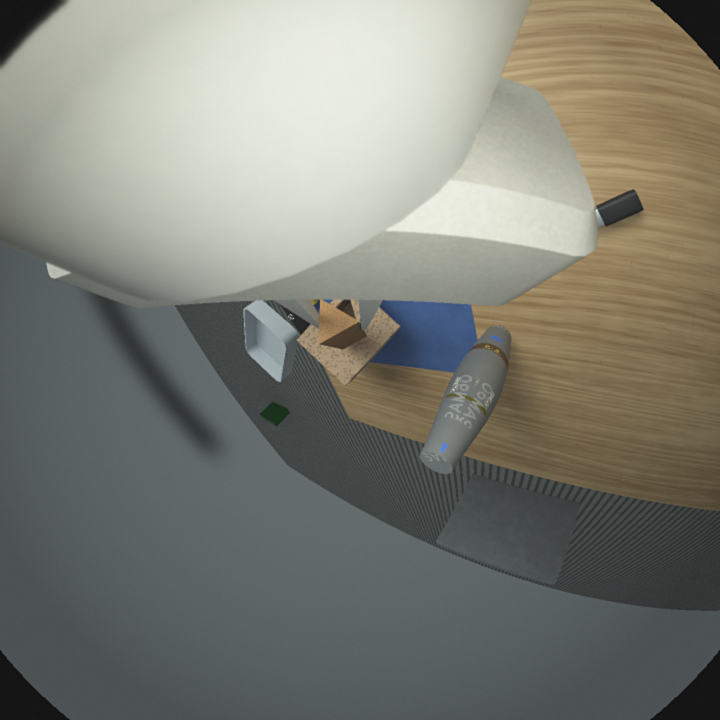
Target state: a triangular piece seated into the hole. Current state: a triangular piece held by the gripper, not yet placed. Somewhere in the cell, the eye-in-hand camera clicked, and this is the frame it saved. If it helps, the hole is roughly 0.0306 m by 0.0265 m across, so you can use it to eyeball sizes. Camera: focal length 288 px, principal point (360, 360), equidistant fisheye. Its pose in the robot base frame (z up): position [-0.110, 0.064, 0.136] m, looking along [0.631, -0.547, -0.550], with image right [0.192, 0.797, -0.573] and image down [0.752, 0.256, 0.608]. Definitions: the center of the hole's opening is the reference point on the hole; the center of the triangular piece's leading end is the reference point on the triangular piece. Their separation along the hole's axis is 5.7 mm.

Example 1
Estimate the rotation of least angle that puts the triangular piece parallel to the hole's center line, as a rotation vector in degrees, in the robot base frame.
[-1, 1, -1]

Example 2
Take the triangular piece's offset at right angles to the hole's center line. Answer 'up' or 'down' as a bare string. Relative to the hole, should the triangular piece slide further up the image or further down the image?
up

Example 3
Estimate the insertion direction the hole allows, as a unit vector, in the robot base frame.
[0.62, -0.52, -0.59]

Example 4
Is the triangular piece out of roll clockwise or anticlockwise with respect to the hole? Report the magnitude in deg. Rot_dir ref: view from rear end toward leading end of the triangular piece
anticlockwise, 41.5 degrees

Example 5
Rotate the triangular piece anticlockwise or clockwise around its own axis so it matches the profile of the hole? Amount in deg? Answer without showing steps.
clockwise, 41.5 degrees

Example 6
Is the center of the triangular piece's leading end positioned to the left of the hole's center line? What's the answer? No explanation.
no
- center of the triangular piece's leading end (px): (351, 335)
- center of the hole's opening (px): (344, 311)
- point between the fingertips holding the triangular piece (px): (342, 326)
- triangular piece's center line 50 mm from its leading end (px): (345, 331)
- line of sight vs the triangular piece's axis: 7.0 degrees
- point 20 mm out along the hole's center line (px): (342, 308)
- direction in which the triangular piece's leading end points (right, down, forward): [0.07, -0.01, 1.00]
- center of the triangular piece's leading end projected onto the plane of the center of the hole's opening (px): (351, 336)
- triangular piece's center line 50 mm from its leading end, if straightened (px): (346, 332)
